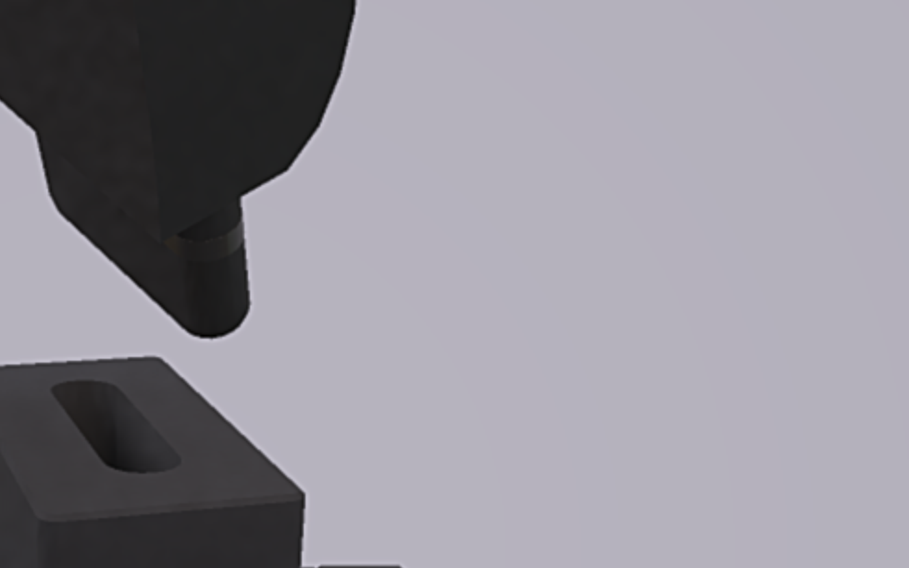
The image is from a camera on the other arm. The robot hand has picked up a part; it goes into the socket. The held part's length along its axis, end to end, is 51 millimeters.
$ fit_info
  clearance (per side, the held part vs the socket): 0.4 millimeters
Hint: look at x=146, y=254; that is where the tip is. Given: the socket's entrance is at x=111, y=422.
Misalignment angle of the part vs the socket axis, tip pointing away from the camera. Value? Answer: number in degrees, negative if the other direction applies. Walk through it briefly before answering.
If it were straight, the part would be seen about 79° from end-on
It's seen about 49° from end-on
Its back end leans 79 - 49 = 30° closer to the camera, so its tip points farther from the camera
=> 30
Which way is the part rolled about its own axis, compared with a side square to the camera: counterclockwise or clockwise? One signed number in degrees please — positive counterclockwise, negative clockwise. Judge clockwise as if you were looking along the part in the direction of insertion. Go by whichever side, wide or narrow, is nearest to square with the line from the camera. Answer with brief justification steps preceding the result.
Across its tip, its midline runs from x=119, y=270 to x=172, y=240
Square to the camera, that would run from x=114, y=260 to x=178, y=249
So it's rolled about 28° counterclockwise
=> 28
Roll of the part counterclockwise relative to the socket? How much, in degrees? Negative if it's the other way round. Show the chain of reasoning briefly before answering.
Across its tip, its midline runs from x=119, y=270 to x=172, y=240
Matched to the socket, that would run from x=115, y=264 to x=176, y=245
So it's rolled about 17° counterclockwise
=> 17
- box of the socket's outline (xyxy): [44, 378, 191, 475]
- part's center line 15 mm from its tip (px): x=119, y=90
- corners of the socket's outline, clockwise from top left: x=44, y=383, x=110, y=378, x=191, y=468, x=112, y=475
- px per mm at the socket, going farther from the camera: 3.9
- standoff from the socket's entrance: 13.0 mm
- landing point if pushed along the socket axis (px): x=143, y=416
